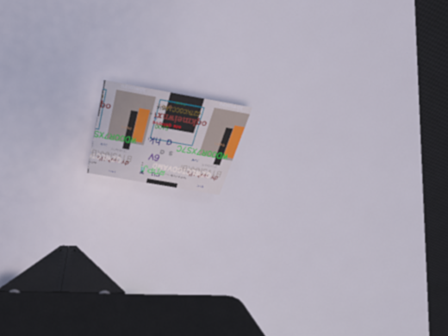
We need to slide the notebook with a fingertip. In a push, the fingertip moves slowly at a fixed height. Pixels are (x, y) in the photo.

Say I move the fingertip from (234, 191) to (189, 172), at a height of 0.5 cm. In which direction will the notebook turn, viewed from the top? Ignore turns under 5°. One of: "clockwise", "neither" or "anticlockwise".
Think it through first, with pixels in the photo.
In the photo, it goes mostly left.
The center of mass is at (164, 140).
The push's line passes below the center of mass.
Pushing left, below the center of mass, turns it clockwise.
Answer: clockwise
